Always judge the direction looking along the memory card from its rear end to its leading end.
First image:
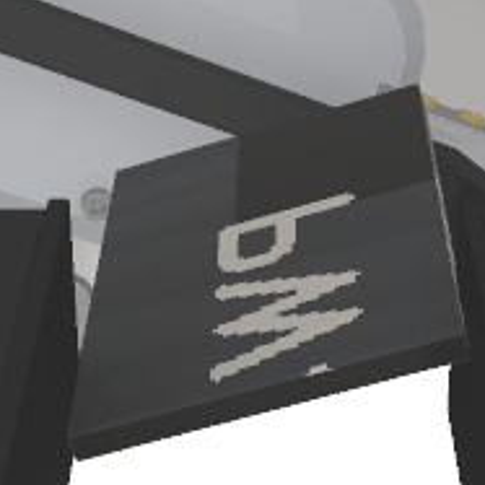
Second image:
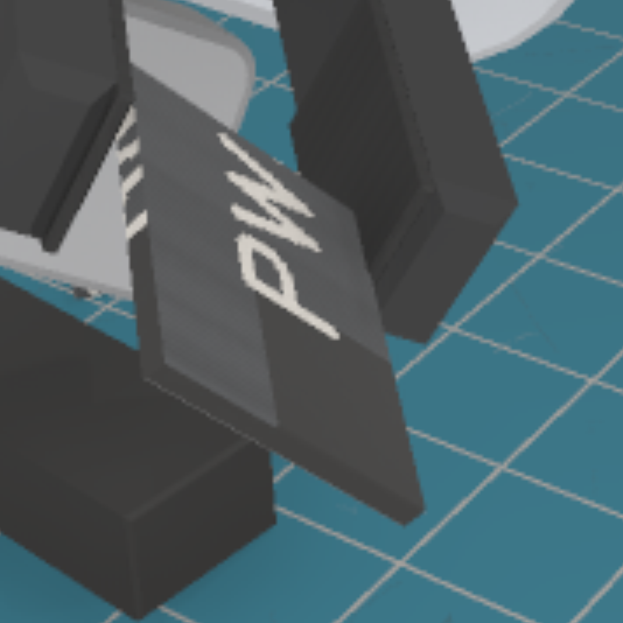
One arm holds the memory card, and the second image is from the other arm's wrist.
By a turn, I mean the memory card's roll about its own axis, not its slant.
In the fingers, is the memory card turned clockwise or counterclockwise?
Counterclockwise
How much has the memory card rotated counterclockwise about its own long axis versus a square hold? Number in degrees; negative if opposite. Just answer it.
18
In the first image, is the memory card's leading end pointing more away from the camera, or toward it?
Away
